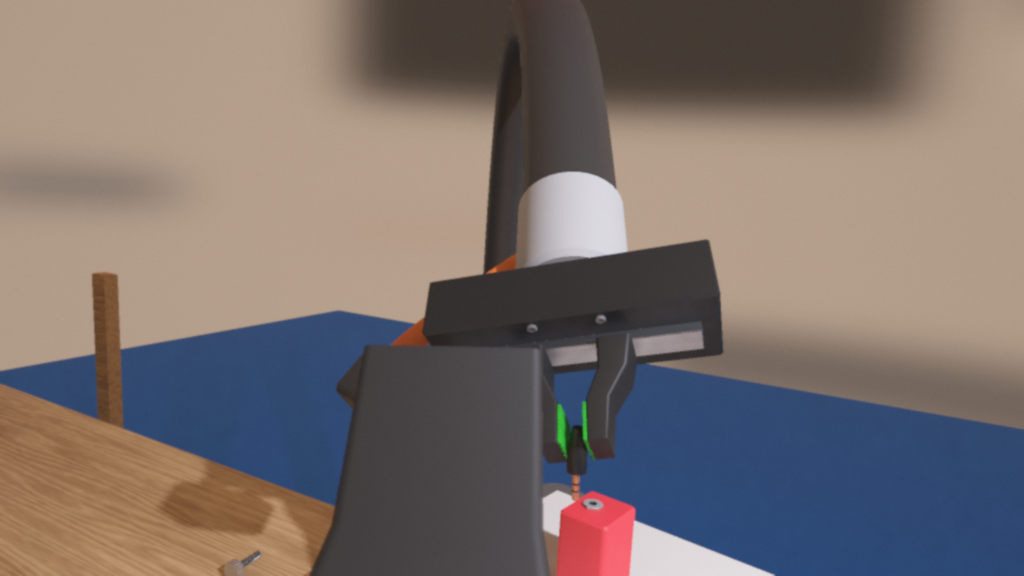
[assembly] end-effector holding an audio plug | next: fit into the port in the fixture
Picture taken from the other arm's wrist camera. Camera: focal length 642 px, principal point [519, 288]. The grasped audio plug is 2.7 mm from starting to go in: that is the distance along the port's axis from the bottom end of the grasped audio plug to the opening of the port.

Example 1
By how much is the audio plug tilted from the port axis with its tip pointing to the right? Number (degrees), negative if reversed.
1
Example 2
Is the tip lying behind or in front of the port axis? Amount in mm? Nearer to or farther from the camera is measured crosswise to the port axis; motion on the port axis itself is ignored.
4 mm in front
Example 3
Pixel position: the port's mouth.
[593, 503]
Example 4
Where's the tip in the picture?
[575, 499]
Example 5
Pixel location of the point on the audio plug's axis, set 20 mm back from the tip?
[577, 458]
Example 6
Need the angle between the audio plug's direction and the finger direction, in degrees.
47
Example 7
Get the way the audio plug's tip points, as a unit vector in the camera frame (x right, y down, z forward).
[-0.03, 0.99, 0.15]
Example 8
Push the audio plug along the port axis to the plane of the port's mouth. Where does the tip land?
[574, 505]
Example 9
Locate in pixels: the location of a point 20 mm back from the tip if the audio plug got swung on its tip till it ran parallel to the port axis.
[577, 458]
